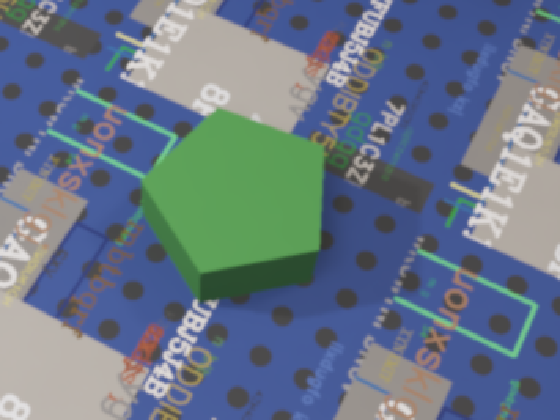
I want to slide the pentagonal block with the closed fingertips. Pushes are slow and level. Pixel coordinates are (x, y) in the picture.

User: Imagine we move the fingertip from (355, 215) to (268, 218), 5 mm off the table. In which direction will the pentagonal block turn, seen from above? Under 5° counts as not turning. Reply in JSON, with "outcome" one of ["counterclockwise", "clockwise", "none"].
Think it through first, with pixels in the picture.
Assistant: In the picture, it goes mostly left.
The center of mass is at (238, 206). Projected to the push's height, it's at (237, 217).
The push's line passes through the center of mass.
Pushing left, through the center of mass, slides it with almost no turn.
Answer: {"outcome": "none"}
